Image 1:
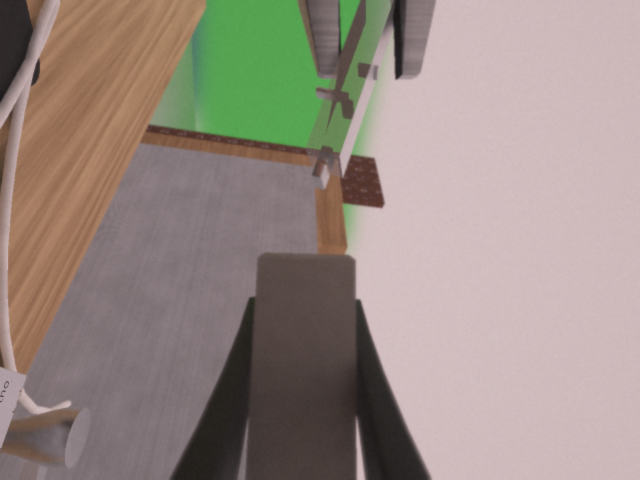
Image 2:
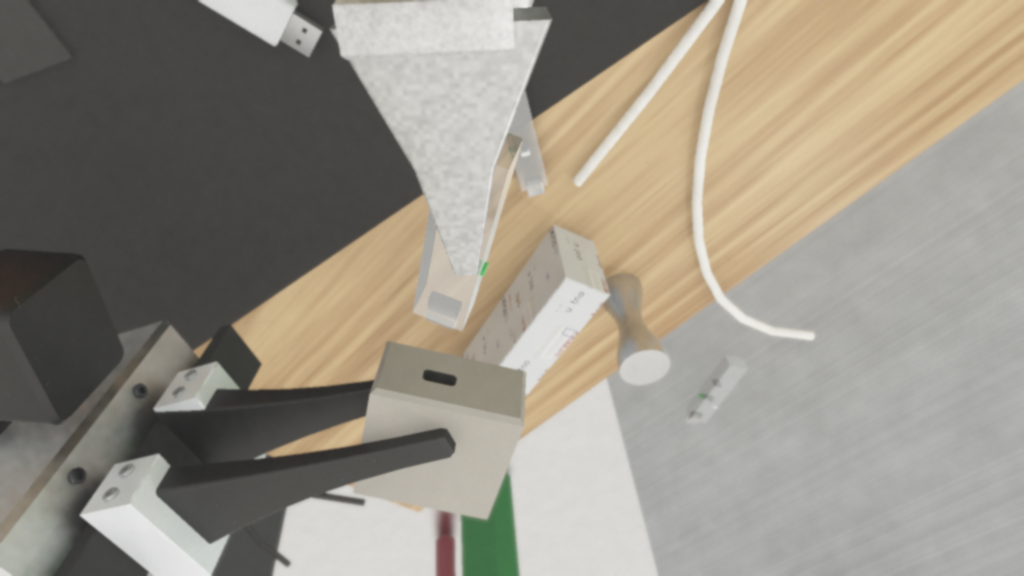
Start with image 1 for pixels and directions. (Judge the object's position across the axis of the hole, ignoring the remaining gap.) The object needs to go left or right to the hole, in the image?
Left
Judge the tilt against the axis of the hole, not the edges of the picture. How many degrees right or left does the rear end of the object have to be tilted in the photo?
17° left.
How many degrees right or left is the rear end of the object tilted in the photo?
17° right.
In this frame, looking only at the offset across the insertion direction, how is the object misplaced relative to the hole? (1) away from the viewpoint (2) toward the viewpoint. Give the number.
2
